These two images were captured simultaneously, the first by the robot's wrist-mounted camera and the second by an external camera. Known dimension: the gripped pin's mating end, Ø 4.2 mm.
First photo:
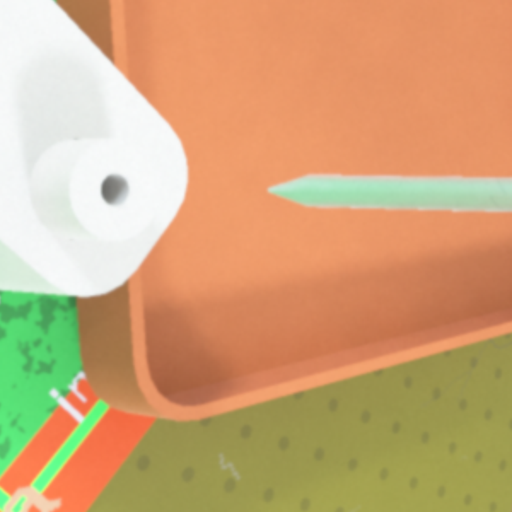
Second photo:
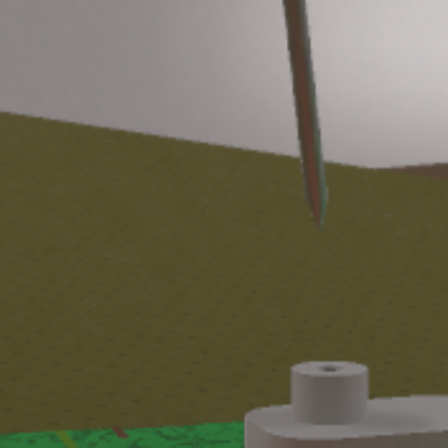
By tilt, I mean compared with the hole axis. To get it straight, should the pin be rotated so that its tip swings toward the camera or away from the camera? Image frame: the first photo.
Away from the camera

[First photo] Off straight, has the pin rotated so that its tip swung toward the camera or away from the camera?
Toward the camera

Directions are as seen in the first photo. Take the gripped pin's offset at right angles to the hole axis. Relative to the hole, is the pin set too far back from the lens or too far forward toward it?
Too far back from the lens, 4.0 mm.

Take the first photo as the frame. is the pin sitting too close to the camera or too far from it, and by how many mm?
too far from the camera, 4.0 mm

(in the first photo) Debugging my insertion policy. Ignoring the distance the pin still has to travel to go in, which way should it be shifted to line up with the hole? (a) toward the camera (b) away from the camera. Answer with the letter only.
a
